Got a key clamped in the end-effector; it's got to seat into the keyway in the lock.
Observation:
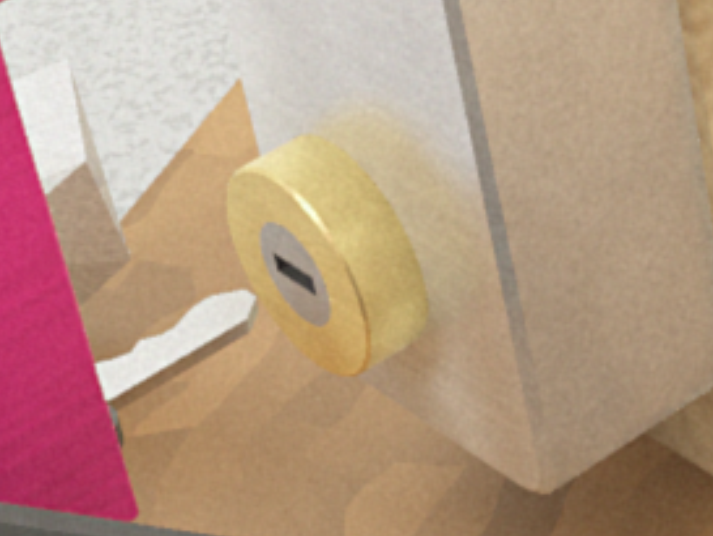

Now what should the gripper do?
It's lined up and straight, so push it straight in.

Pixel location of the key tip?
(251, 300)

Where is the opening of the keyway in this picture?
(295, 274)

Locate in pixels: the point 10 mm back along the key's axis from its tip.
(177, 344)

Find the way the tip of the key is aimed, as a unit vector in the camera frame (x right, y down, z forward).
[0.74, -0.45, 0.49]

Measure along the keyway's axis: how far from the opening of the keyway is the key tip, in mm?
6.0 mm

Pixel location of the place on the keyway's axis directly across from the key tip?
(251, 299)

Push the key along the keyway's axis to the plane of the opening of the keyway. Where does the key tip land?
(295, 275)
